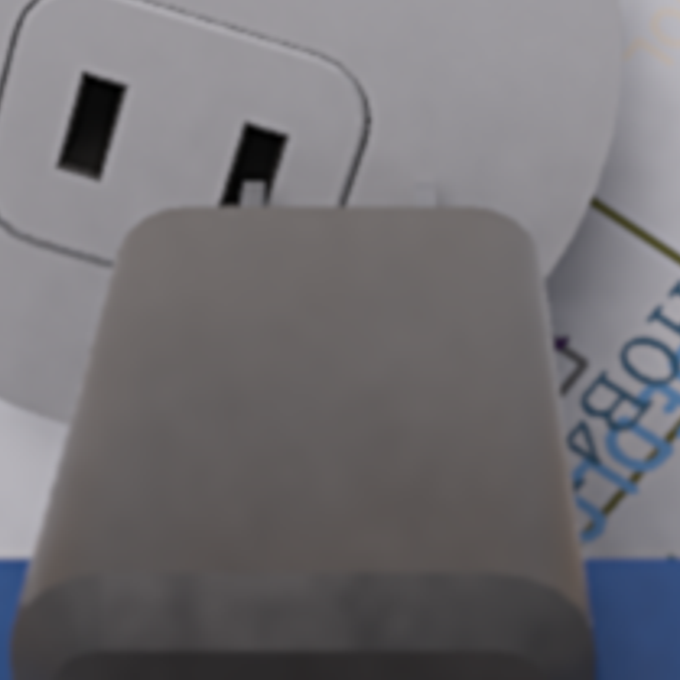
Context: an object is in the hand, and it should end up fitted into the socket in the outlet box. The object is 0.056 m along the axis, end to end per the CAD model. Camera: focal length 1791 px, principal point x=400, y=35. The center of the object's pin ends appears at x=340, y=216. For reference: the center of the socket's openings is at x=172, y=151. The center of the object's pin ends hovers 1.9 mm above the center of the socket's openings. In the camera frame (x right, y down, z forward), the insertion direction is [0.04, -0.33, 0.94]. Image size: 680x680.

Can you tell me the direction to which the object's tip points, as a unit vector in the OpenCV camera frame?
[0.00, -0.40, 0.91]
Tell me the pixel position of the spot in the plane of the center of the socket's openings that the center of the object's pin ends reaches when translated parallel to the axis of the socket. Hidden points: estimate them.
x=342, y=206
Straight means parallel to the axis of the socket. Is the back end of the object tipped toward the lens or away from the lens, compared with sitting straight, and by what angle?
Away from the lens, 4°
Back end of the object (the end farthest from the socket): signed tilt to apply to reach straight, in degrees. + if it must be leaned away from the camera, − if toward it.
-4°
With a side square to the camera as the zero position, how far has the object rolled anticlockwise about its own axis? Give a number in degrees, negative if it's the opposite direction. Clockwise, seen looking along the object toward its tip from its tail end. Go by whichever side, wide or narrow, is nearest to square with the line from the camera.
4
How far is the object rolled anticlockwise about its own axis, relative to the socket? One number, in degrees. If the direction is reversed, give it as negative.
18
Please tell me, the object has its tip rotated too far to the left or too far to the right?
Too far to the left.
